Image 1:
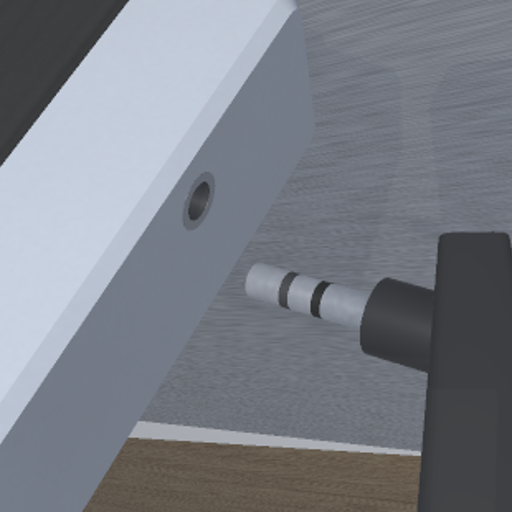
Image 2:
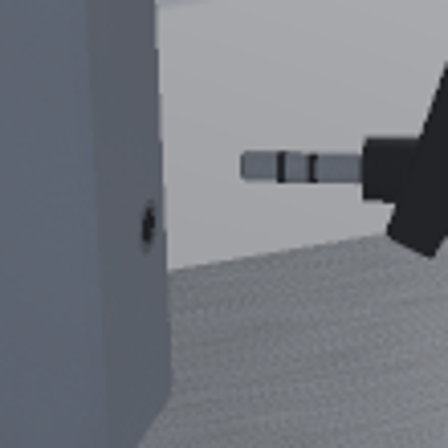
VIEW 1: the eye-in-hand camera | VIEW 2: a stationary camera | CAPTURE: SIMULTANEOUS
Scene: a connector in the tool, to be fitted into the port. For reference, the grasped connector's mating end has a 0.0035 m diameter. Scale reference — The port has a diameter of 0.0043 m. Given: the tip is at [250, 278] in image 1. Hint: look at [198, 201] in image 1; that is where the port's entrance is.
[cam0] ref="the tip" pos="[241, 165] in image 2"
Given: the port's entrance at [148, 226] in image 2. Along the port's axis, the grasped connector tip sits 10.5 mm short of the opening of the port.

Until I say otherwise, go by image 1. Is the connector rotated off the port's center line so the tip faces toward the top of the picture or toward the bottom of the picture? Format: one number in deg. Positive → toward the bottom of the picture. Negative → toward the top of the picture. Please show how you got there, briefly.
Tip at [250, 278]
10 mm back along its center line: [340, 305]
If it were straight, that would be at [343, 315]
The difference has a component of 8.6 px toward the top of the picture
At about 10.56 px/mm, that's 8.6 / 10.56 = 0.8 mm
Its back end leans asin(0.8 / 10) = 5° that way, so its tip points toward the bottom of the picture
=> 5
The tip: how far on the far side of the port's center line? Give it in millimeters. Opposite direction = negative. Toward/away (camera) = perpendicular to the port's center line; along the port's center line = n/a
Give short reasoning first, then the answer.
Image 1: tip at [250, 278], port at [198, 201]
Image 2: tip at [241, 165], port at [148, 226]
Let g be the gap along the axis, d the offset away from image 1's camera, and s the offset downward in image 1
s ≈ 5.4 mm
In image 1 it looks 7.2 mm out along the axis: 0.91 g + 0.41 d - 0.01 s = 7.2
In image 2 it looks -7.9 mm across the axis (down is positive): 0.81 d - 0.59 s = -7.9
Solving: g = 10.6 mm, d = -5.8 mm
=> -5.8
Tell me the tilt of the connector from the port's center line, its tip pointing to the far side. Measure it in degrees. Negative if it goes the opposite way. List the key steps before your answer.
If it were straight, the connector would be seen about 70° from end-on
It's seen about 61° from end-on
Its back end leans 70 - 61 = 9° to the near side, so its tip points to the far side
=> 9
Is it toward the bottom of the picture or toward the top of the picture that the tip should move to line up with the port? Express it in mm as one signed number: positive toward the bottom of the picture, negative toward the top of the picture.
-5.4
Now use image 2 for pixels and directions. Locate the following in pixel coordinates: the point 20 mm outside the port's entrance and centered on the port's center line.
[317, 244]
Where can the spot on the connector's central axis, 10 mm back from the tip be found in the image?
[329, 167]
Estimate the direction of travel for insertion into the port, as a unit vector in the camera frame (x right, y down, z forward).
[-0.95, -0.07, 0.31]
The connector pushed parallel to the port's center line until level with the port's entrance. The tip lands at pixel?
[152, 156]
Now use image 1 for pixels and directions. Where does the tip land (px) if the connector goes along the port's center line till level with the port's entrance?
[157, 241]
